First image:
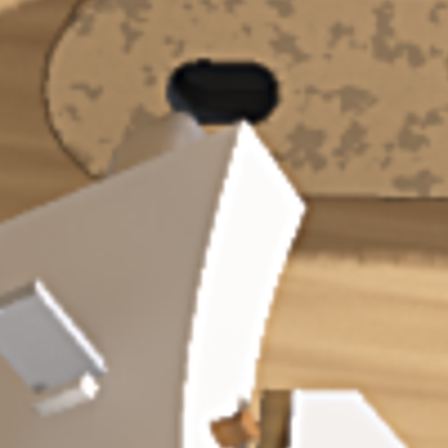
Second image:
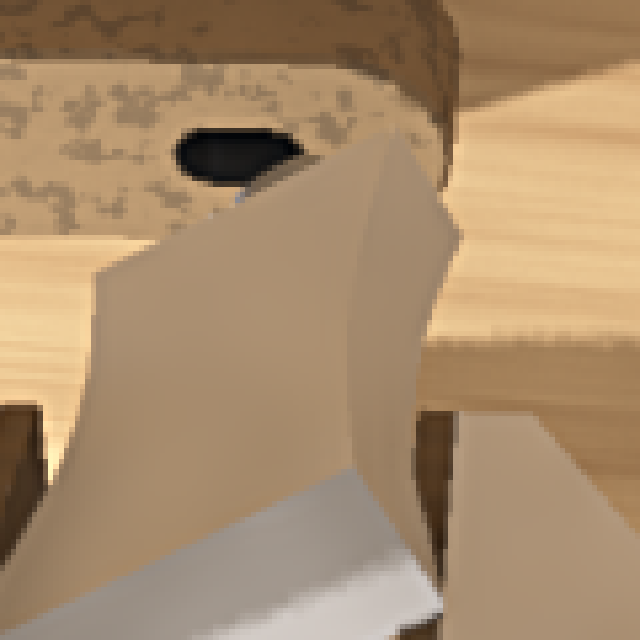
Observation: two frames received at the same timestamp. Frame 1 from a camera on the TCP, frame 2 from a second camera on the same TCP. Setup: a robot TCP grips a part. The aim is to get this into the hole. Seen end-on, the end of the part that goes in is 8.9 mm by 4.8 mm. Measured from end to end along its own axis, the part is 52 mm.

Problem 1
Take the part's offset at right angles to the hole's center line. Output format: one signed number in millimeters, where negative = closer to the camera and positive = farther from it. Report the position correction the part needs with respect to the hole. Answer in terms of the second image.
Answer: 3.0

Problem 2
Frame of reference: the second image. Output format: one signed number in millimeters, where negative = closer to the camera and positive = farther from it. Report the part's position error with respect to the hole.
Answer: -3.0

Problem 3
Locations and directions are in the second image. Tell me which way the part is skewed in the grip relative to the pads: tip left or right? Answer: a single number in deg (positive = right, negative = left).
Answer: -1

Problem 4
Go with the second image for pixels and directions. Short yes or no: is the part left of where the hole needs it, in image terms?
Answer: No

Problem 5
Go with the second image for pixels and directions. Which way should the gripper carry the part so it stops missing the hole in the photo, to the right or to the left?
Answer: It should carry it to the left.

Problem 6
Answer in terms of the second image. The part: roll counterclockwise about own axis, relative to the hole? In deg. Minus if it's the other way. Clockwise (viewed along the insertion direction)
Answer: 29

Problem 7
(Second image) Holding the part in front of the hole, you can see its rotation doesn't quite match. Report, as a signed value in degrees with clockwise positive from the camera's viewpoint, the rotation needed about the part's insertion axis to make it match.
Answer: +29 degrees

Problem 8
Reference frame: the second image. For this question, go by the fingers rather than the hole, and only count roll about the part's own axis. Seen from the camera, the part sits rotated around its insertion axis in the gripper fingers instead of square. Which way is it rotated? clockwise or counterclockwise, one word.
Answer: counterclockwise

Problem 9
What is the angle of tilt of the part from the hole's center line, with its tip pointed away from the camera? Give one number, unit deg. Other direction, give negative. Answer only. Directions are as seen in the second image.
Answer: 18

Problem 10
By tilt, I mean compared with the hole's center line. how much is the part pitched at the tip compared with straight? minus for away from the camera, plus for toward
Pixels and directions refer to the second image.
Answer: -18°

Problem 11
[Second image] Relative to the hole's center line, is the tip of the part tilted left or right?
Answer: Right

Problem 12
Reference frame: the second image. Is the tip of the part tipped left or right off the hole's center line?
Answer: Right
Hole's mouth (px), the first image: (223, 92)
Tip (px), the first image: (164, 133)
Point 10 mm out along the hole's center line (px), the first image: (213, 127)
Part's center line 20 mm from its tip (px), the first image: (131, 290)
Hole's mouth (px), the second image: (240, 157)
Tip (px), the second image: (293, 182)
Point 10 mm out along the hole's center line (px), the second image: (223, 253)
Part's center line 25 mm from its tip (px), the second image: (255, 358)
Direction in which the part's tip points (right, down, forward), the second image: [-0.04, -0.33, 0.94]
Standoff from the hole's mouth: 4.9 mm
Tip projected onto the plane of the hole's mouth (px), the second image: (300, 137)
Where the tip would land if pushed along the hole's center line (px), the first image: (170, 115)
